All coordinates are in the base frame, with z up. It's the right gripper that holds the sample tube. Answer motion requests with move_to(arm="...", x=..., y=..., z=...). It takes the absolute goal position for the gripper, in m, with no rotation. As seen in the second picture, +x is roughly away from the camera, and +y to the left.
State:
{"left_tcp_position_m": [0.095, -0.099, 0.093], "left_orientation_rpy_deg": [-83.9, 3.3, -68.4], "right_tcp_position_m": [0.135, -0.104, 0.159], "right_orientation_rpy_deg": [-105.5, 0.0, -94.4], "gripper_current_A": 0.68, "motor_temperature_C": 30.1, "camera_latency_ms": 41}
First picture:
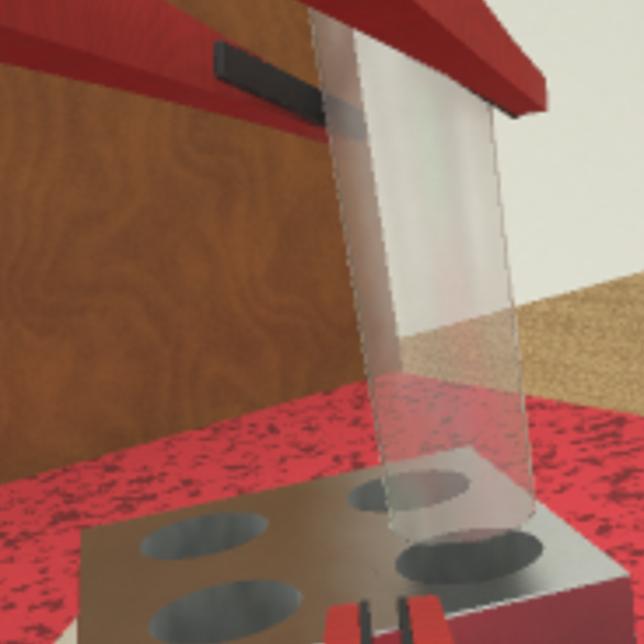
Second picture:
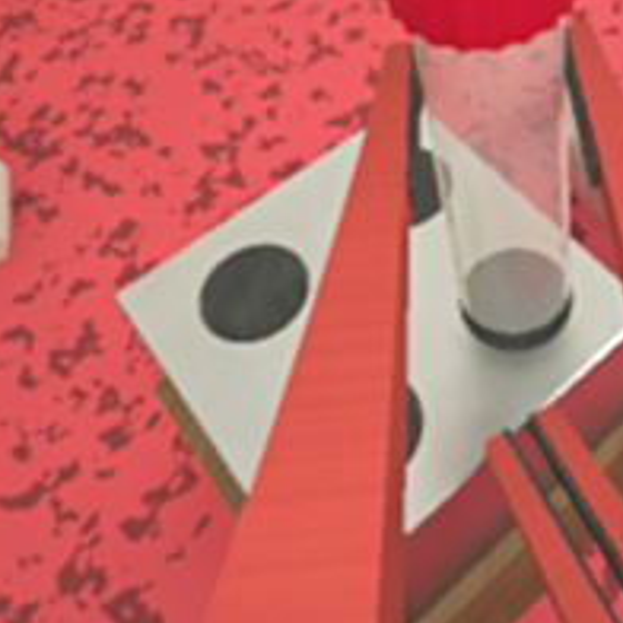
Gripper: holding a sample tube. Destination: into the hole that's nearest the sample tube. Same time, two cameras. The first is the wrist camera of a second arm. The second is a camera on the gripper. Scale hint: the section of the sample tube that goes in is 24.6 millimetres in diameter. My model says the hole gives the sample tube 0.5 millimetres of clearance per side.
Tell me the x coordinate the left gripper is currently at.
0.095 m

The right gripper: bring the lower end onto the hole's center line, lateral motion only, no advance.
move_to(arm="right", x=0.135, y=-0.104, z=0.159)

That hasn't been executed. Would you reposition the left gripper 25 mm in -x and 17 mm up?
move_to(arm="left", x=0.070, y=-0.099, z=0.110)
